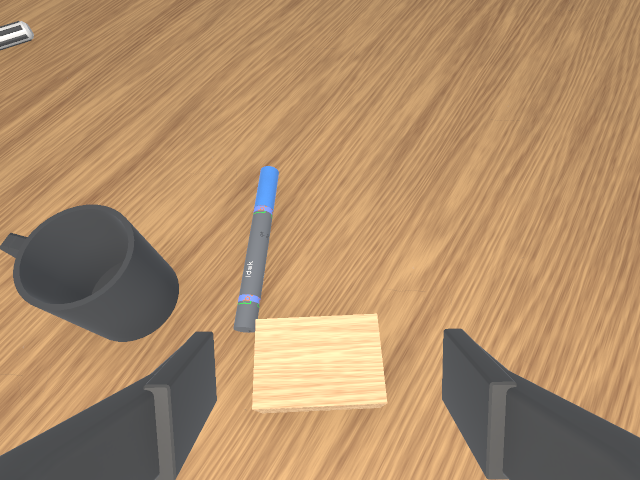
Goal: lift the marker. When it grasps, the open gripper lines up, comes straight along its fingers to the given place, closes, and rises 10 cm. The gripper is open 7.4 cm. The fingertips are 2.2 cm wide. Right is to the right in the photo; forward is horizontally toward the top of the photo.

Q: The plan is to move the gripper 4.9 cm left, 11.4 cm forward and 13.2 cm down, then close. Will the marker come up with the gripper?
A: Yes.

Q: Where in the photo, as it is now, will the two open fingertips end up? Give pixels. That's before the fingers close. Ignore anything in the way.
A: (217, 243) and (311, 242)

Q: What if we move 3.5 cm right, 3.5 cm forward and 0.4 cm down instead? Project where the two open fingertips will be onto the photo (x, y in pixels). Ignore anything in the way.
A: (323, 272) and (519, 269)

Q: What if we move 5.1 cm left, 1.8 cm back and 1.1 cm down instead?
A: (64, 428) and (285, 427)

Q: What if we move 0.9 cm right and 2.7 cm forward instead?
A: (250, 288) and (455, 285)

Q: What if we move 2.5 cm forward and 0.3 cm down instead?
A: (226, 297) and (429, 294)
